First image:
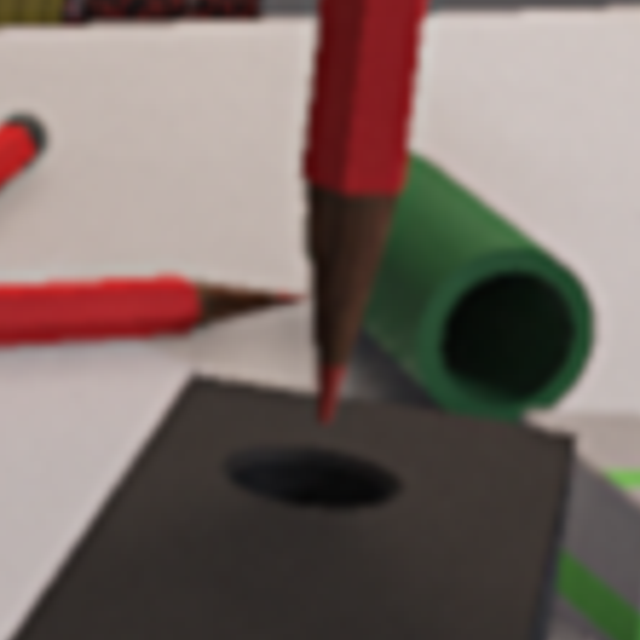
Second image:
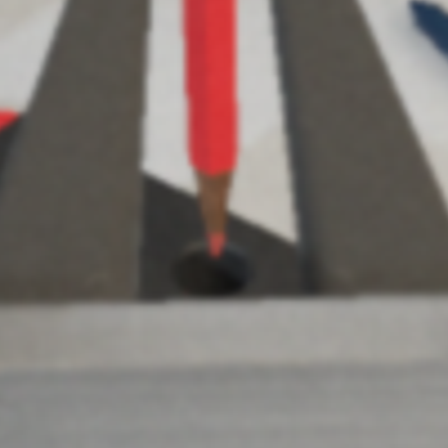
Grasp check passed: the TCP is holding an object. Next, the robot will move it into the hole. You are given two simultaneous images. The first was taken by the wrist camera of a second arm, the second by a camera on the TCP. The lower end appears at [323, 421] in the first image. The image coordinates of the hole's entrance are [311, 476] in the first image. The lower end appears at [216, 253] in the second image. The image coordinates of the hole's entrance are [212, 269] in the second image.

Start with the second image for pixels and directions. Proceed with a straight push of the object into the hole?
Yes. It's lined up and straight, so slide it straight in.
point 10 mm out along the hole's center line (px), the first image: [325, 362]
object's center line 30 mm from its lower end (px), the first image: [365, 69]
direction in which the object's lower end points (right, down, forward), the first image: [-0.09, 0.96, 0.26]
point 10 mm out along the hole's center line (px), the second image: [211, 224]
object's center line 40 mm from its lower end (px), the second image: [210, 60]
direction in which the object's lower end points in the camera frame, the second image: [0.03, 0.90, 0.44]
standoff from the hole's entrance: 5 mm
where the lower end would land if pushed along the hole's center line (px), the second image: [216, 272]
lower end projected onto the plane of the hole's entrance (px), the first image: [317, 472]
